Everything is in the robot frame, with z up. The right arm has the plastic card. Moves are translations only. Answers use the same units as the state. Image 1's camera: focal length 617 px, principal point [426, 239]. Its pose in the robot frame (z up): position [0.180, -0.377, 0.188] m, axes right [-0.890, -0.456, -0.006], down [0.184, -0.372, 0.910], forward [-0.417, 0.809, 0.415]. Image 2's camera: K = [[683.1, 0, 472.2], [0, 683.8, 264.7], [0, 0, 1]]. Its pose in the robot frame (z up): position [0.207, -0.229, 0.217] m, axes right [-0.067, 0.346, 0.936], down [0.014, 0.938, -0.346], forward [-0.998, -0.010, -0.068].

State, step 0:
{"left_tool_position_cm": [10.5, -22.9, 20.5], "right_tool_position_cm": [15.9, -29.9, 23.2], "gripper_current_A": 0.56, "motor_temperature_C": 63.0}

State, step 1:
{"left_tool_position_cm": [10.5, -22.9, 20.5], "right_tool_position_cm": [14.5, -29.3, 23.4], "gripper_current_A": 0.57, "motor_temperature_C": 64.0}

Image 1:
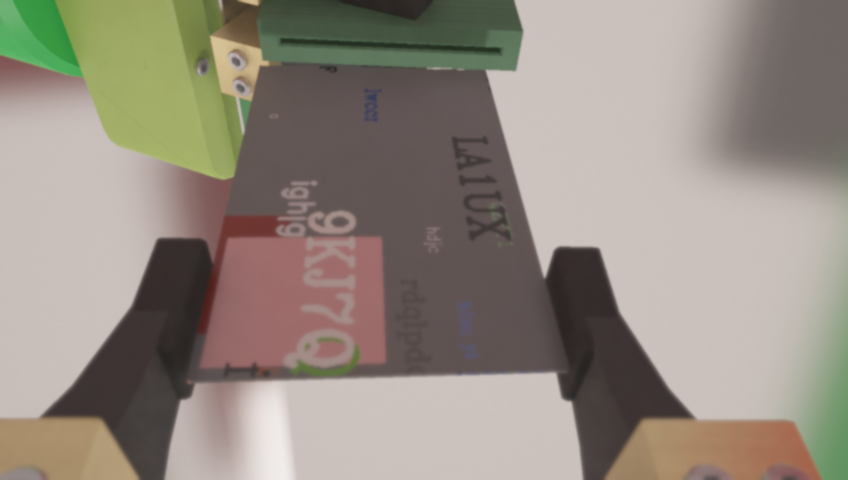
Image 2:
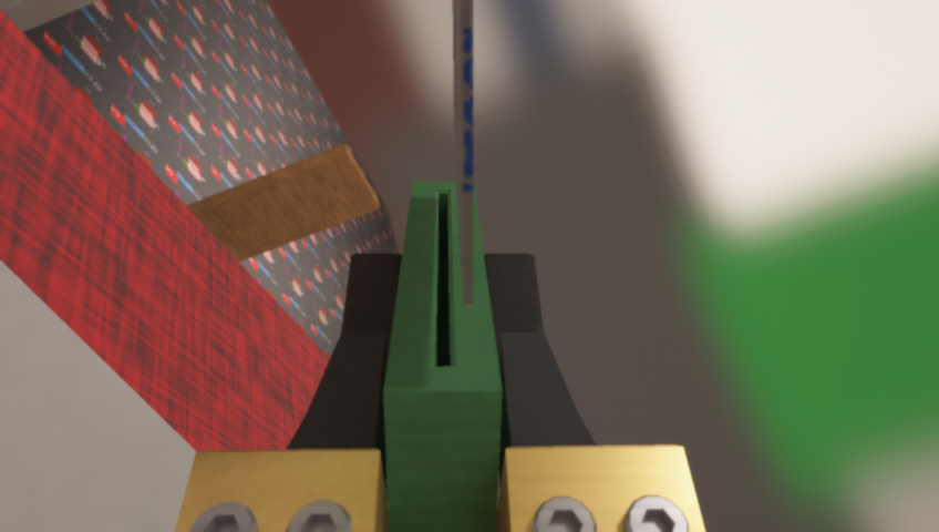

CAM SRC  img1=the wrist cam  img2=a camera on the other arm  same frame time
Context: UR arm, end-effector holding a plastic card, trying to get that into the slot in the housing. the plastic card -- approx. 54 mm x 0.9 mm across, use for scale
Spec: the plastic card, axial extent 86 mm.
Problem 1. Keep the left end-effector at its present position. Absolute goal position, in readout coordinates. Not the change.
[10.5, -22.9, 20.5]
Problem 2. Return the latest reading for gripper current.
0.57 A
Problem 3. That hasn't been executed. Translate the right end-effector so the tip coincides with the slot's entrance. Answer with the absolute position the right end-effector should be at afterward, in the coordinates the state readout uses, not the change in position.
[13.9, -28.9, 23.0]
